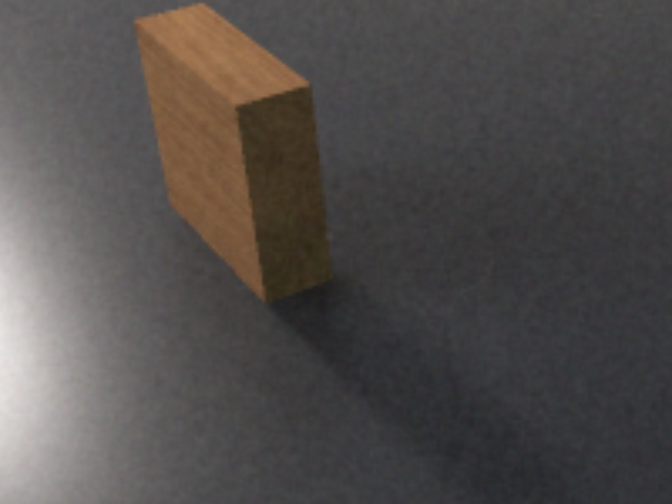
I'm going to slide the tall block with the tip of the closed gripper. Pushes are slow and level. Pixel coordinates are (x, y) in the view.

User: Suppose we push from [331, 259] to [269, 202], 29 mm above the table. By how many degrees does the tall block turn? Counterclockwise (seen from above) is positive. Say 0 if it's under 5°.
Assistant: 0
